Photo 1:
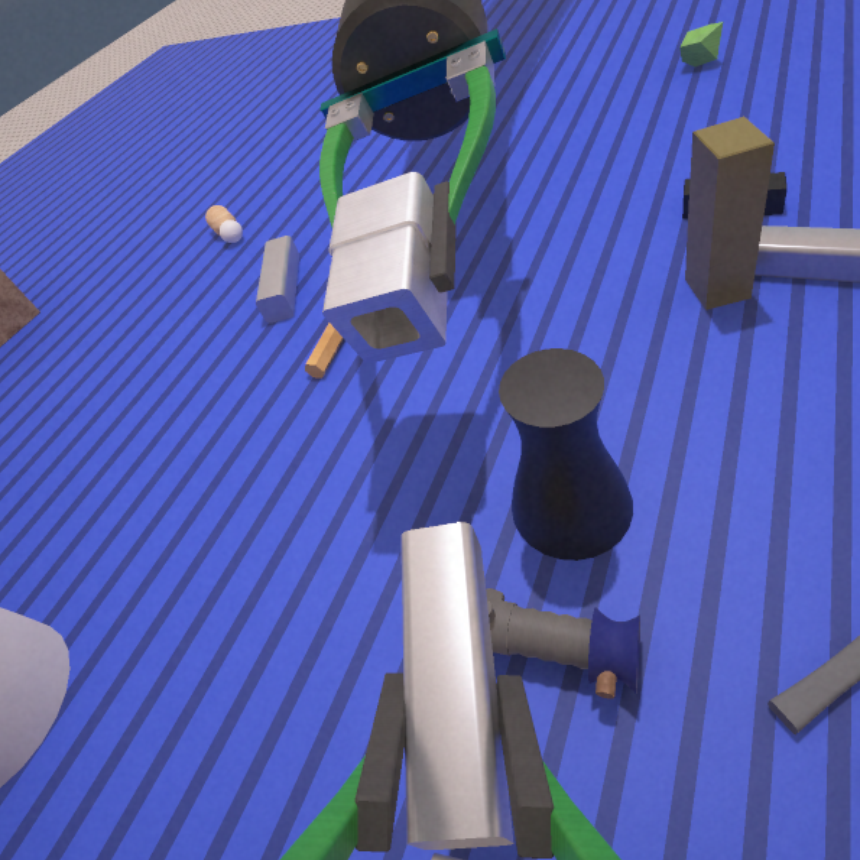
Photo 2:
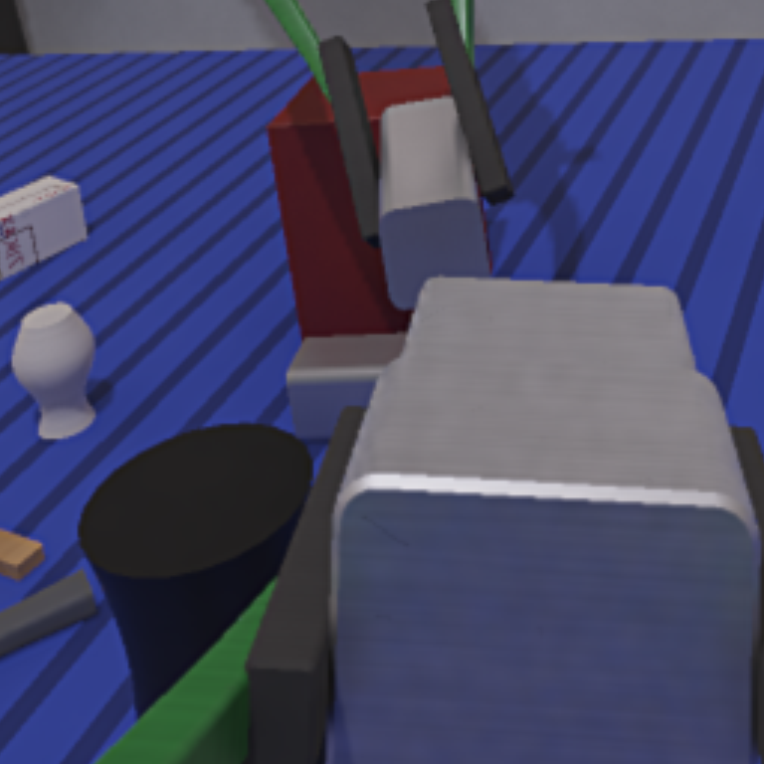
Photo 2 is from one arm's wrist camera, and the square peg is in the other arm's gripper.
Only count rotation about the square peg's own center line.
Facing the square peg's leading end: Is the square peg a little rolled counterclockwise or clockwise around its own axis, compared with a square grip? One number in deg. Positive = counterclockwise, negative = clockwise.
-12

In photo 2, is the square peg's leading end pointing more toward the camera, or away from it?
Toward

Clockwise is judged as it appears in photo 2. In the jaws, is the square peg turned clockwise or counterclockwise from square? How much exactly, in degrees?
Clockwise, 12°

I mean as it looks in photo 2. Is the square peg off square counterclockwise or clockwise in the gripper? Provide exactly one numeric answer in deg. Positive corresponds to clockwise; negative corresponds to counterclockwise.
12
